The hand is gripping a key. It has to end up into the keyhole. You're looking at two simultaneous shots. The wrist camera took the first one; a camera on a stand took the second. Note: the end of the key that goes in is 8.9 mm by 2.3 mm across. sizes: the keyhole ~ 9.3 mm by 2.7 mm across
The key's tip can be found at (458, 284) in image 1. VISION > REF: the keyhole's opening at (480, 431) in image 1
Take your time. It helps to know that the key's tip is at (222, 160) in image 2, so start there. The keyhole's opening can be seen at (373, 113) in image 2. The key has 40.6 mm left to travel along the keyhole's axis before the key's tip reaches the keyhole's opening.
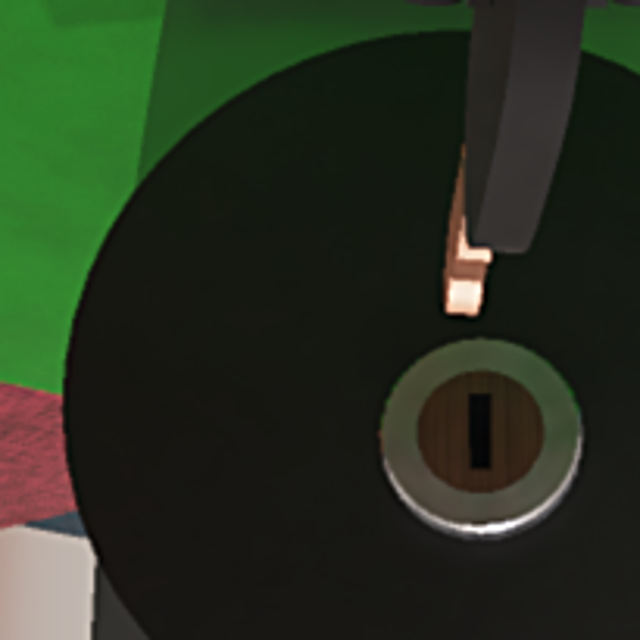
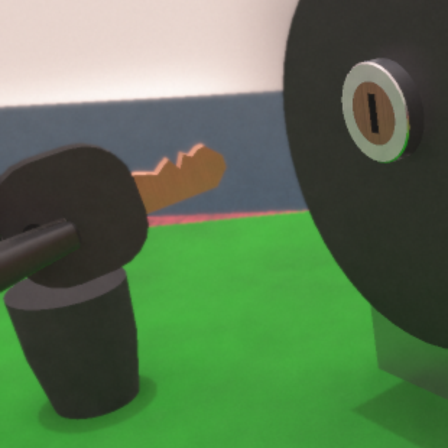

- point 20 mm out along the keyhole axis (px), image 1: (471, 374)
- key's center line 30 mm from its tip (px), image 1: (515, 28)
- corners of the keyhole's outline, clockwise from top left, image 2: (367, 93), (374, 94), (379, 134), (371, 132)
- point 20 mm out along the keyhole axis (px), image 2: (303, 133)
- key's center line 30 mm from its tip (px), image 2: (76, 215)
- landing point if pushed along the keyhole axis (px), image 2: (373, 117)
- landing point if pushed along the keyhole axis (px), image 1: (481, 424)

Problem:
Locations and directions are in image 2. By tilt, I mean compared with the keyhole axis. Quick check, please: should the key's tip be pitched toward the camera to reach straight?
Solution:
No

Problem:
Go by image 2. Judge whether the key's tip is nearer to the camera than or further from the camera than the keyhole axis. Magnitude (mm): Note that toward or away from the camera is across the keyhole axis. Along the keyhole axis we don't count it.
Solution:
further, 0.3 mm
